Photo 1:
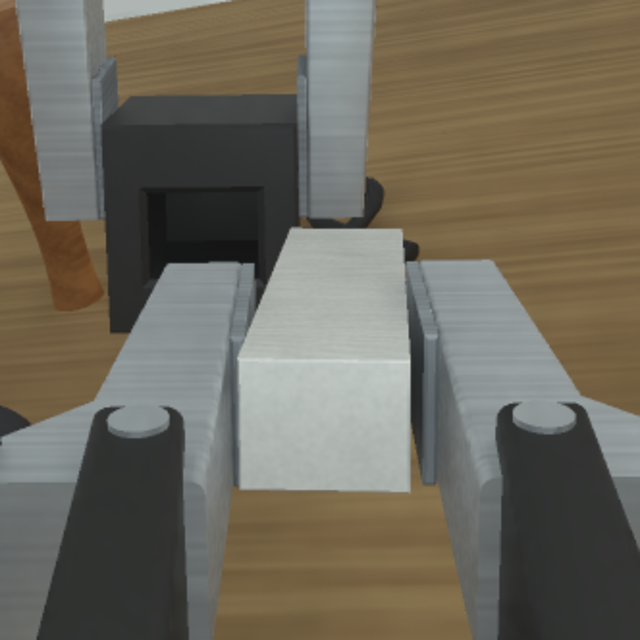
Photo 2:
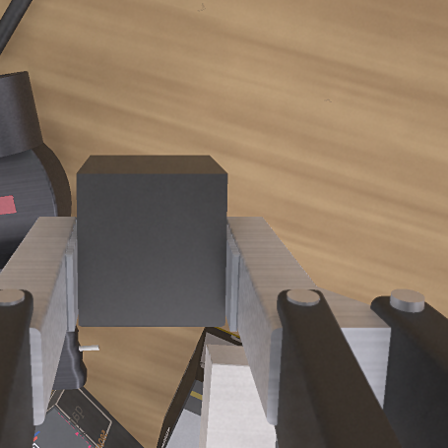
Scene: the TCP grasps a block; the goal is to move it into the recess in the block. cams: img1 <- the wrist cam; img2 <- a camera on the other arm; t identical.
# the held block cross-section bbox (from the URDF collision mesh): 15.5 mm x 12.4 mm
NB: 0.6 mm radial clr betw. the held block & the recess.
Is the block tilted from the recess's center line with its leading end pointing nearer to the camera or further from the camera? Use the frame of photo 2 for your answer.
further

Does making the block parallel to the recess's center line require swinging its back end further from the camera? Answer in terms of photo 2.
yes

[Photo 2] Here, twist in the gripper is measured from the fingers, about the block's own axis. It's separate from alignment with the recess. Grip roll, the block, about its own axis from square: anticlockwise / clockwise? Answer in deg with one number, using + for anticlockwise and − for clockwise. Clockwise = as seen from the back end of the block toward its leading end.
0

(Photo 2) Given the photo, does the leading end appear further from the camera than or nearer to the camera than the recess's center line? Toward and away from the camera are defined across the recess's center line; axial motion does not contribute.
further

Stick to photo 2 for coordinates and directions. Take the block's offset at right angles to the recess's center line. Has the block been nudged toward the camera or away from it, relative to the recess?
Away from it

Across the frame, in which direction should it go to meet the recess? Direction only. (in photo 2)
left

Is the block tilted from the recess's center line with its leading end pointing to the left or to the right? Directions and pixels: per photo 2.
right
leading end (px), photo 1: [346, 271]
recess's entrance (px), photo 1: [202, 237]
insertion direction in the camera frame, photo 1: [0.00, -0.19, 0.98]
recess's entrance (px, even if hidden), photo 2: [150, 298]
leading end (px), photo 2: [242, 355]
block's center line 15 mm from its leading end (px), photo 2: [237, 417]
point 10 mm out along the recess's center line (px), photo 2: [150, 340]
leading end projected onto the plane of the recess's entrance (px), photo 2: [243, 296]
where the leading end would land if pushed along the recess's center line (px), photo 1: [343, 244]

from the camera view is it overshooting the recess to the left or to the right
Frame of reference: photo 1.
to the right

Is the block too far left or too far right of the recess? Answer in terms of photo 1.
right
